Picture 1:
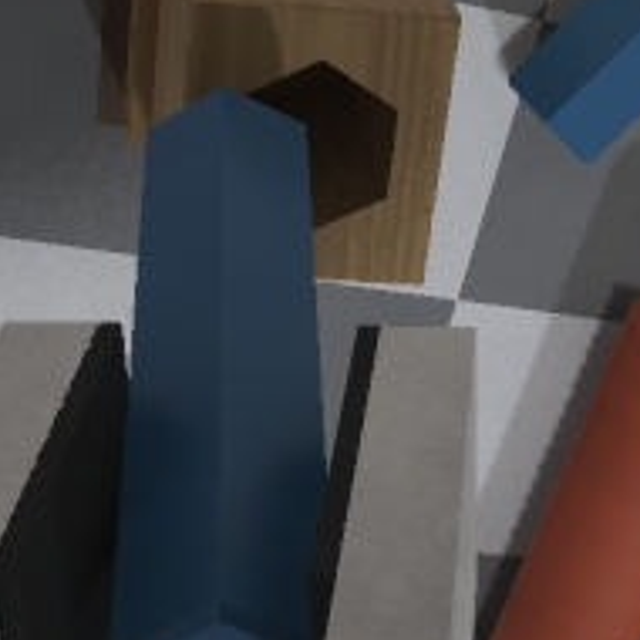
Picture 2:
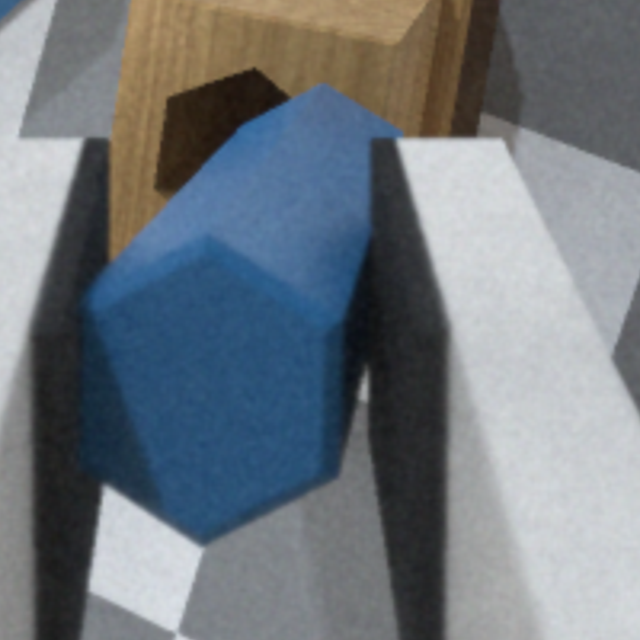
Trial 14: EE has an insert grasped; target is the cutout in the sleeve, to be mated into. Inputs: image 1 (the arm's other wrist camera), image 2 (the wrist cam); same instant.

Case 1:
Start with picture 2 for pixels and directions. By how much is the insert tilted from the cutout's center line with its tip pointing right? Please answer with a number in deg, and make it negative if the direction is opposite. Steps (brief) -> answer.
Tip at (322, 174)
50 mm back along its center line: (242, 320)
If it were straight, that would be at (162, 408)
The difference has a component of 78.2 px right
At about 17.85 px/mm, that's 78.2 / 17.85 = 4.4 mm
Its back end leans asin(4.4 / 50) = 5° that way, so its tip points left
Final answer: -5
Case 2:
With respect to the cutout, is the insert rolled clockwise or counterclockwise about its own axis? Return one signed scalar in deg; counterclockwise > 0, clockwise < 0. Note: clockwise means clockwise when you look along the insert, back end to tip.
9
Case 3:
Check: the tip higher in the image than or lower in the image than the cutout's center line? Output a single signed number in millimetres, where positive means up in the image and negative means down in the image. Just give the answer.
-0.2
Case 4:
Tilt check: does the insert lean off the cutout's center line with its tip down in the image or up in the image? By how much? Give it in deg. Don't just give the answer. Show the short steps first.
Tip at (322, 174)
50 mm back along its center line: (242, 320)
If it were straight, that would be at (162, 408)
The difference has a component of 91.1 px up in the image
At about 17.69 px/mm, that's 91.1 / 17.69 = 5.1 mm
Its back end leans asin(5.1 / 50) = 6° that way, so its tip points down in the image
Final answer: Down, 6°
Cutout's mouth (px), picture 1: (313, 149)
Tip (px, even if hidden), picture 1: (229, 163)
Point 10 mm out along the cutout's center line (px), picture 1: (327, 196)
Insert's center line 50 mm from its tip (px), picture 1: (228, 546)
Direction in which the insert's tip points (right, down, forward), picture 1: [-0.10, -0.62, 0.78]
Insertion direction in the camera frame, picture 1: [-0.18, -0.53, 0.83]
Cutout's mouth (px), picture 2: (240, 160)
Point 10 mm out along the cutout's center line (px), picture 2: (212, 192)
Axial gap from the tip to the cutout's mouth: 2.2 mm
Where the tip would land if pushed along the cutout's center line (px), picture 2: (326, 167)
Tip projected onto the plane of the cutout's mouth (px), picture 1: (227, 153)
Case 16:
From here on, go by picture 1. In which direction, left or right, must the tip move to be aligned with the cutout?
Right
